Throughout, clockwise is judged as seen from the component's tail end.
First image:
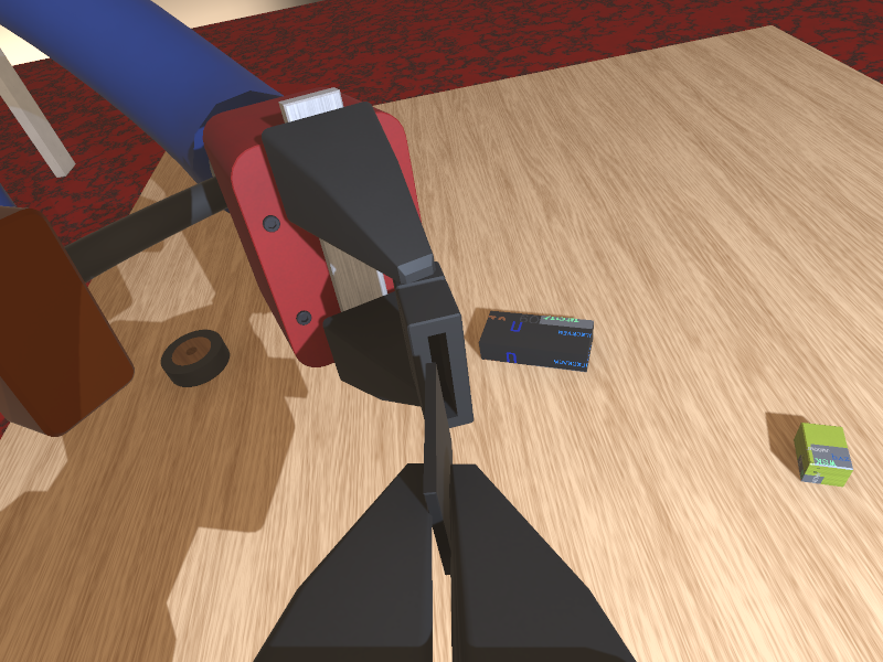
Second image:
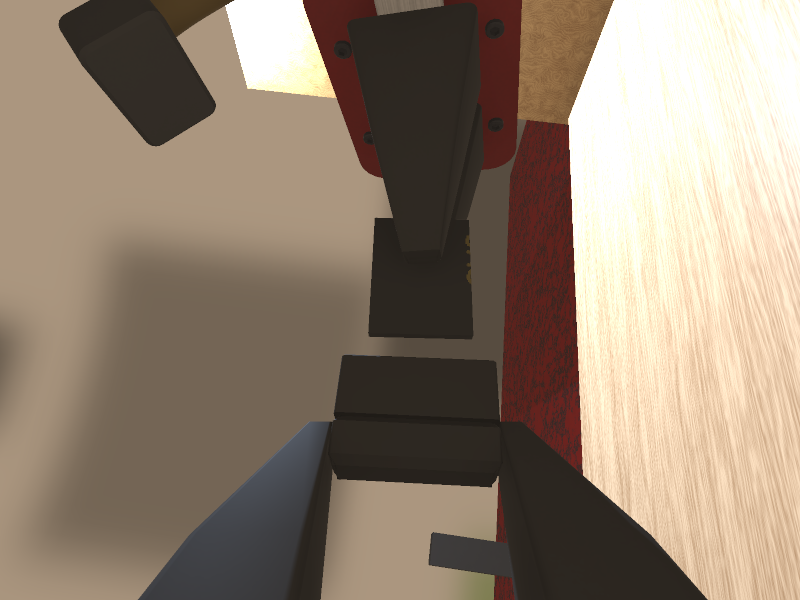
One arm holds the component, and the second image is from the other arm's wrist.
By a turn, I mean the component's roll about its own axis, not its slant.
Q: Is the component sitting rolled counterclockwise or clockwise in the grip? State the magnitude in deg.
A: 10° counterclockwise

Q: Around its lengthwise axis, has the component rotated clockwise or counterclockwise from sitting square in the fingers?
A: Counterclockwise
